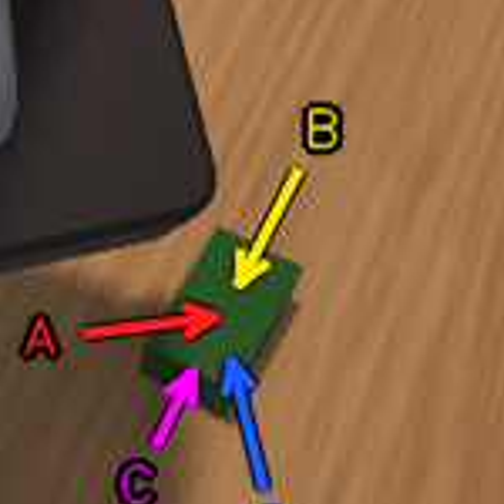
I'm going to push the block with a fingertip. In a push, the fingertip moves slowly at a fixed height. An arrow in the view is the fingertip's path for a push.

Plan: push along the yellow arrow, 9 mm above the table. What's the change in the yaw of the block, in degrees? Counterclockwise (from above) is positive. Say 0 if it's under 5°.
0
